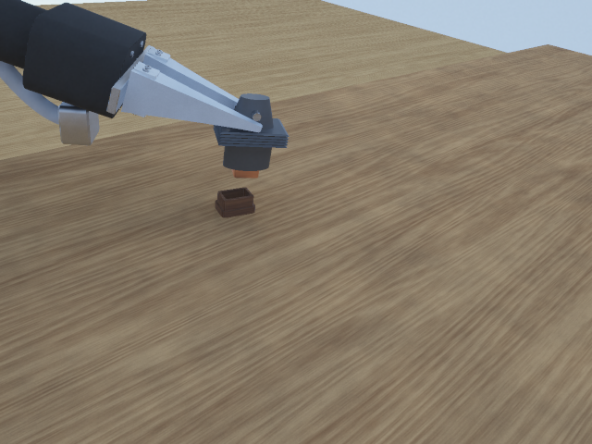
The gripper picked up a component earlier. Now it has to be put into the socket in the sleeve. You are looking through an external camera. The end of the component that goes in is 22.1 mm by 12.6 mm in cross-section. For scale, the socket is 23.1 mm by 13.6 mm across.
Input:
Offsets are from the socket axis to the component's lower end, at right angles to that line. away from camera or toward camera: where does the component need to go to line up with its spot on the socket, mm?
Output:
toward camera, 14 mm

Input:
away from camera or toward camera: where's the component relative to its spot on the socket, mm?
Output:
away from camera, 14 mm

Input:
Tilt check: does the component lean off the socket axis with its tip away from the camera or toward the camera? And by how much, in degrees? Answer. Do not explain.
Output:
Away, 2°

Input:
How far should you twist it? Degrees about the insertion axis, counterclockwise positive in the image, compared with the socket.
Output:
+12

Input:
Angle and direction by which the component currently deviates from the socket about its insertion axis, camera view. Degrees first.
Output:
12° clockwise

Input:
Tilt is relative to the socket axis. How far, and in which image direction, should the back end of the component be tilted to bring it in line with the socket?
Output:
4° to the left

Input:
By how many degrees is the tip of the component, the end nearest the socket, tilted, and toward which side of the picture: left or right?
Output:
4° to the left

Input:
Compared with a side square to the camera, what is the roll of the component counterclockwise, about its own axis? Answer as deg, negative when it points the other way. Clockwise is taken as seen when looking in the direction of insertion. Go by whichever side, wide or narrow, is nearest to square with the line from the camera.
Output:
14

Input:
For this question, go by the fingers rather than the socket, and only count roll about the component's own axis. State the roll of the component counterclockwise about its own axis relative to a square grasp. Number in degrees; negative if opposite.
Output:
13

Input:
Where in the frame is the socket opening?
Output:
(235, 193)

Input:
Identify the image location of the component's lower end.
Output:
(244, 174)

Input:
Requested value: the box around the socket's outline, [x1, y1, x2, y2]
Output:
[220, 188, 251, 199]

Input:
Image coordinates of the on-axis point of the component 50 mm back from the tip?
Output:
(251, 122)

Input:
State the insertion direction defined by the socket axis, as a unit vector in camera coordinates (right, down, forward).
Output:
[-0.10, 0.85, 0.52]

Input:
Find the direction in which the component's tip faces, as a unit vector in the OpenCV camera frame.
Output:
[-0.17, 0.82, 0.54]

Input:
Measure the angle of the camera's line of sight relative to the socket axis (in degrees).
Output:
61°

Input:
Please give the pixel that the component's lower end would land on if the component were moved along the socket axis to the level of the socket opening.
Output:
(244, 186)
